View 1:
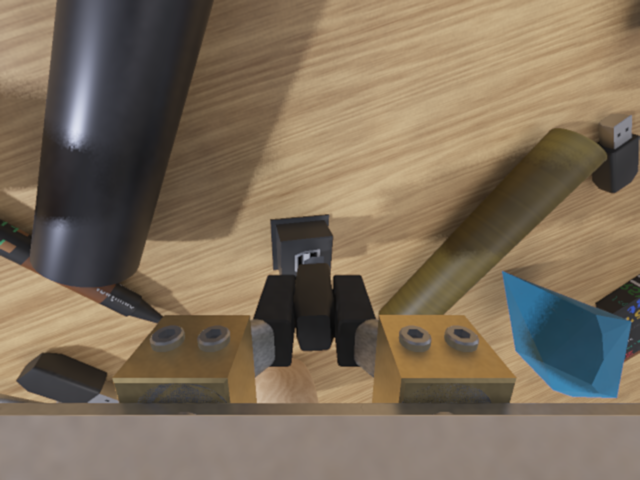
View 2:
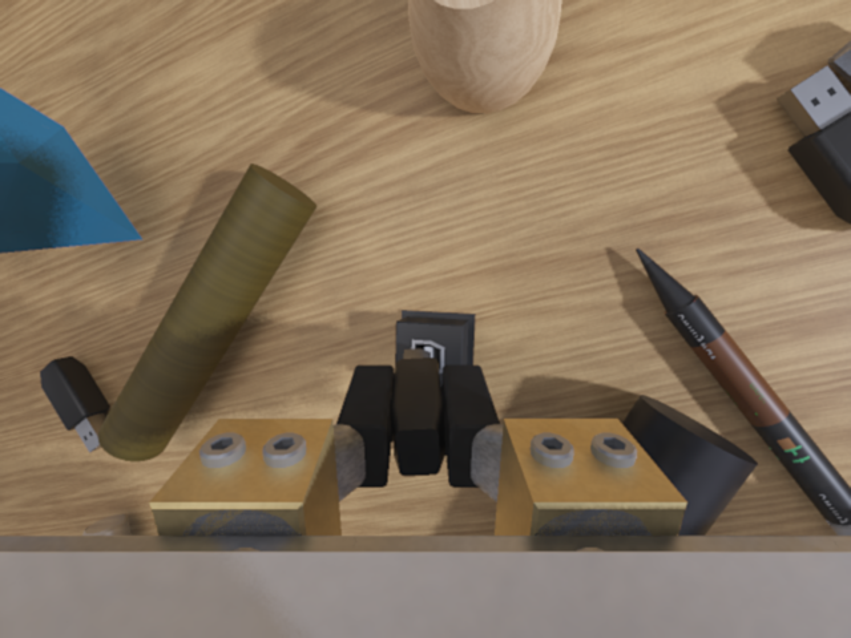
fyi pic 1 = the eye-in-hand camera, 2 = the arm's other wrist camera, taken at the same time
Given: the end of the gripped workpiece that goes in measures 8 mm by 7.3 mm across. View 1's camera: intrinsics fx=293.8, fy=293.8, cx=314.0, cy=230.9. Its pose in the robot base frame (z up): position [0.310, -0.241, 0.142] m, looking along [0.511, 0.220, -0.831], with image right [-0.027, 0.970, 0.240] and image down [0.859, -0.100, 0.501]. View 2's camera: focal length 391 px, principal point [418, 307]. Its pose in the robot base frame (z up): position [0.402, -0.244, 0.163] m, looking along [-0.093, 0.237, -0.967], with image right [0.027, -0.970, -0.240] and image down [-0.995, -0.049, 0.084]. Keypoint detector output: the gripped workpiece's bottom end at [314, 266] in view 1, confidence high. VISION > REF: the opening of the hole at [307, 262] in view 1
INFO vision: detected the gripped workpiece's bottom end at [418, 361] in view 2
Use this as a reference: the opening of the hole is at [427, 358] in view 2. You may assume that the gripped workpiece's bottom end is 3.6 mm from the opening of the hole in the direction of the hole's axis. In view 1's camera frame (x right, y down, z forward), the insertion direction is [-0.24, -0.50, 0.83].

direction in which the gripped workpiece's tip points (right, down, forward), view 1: [0.00, -0.31, 0.95]
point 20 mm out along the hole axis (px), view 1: [320, 298]

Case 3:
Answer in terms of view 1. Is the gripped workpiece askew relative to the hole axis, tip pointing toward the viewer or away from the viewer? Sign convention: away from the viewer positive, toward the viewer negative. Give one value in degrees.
17
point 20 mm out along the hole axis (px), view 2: [409, 376]
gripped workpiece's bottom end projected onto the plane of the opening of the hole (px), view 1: [312, 260]
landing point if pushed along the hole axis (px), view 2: [421, 358]

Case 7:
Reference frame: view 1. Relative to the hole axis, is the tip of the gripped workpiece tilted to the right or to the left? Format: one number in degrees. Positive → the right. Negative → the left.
9

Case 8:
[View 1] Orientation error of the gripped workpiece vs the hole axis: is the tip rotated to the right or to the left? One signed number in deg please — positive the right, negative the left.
9
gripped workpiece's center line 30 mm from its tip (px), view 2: [418, 425]
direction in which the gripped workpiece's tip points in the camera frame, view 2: [0.00, -0.31, 0.95]

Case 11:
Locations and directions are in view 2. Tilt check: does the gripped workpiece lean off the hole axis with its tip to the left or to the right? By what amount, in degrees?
left, 14 degrees

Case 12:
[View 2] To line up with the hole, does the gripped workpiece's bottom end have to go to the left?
no
